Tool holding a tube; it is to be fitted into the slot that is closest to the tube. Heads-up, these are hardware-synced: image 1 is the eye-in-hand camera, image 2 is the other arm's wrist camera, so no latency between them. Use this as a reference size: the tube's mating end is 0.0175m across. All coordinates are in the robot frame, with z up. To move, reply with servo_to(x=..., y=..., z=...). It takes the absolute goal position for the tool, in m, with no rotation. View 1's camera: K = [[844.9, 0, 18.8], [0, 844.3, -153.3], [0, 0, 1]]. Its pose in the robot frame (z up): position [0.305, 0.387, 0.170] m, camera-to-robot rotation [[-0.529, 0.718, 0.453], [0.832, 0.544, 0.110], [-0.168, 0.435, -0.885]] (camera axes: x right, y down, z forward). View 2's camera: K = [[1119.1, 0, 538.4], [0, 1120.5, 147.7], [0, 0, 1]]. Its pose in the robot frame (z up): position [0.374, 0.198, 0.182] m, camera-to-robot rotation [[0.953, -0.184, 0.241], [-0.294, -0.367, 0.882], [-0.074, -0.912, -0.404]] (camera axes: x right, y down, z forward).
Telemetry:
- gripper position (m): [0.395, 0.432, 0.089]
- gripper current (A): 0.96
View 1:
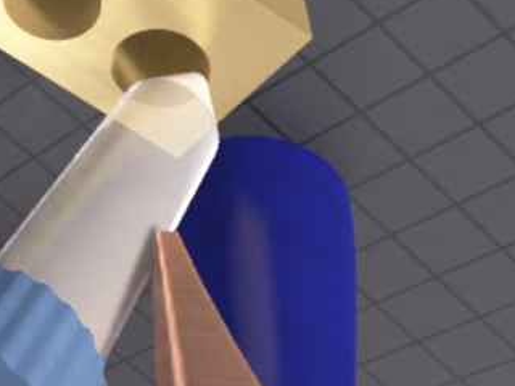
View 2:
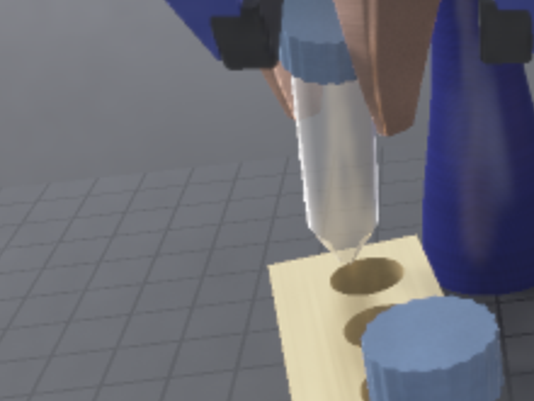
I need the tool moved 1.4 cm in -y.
servo_to(x=0.395, y=0.418, z=0.089)
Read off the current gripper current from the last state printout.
0.96 A
